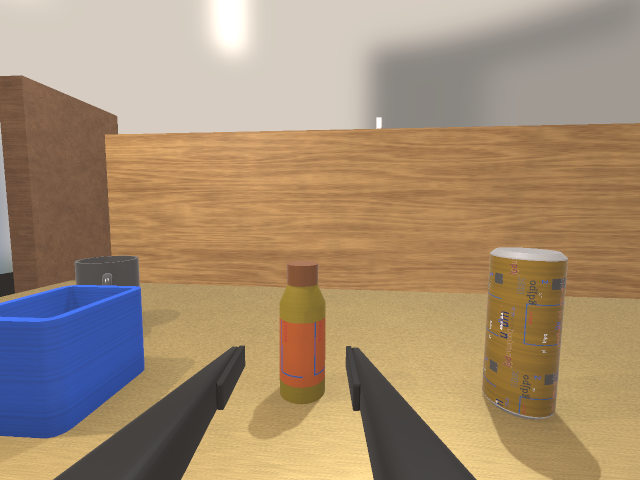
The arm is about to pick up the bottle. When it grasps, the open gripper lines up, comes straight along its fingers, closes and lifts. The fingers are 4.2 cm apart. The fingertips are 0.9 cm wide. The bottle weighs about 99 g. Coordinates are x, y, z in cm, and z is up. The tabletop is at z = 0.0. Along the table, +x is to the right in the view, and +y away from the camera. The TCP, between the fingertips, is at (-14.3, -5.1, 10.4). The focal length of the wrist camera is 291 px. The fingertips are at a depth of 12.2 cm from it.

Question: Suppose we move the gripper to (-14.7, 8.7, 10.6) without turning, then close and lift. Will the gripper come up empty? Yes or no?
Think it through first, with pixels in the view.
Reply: Open fingertips: (280, 277) and (328, 278)
Their height above the table: 10.6 cm
Way in: clear.
The fingers overlap it by 1.2 cm from their tips.
Width at the pads: 2.6 cm
Once gripped, the pads press on it about 10° from head-on.
Weight: about 99 g
Center of mass: (302, 335)
The pads can hold that.
Answer: No
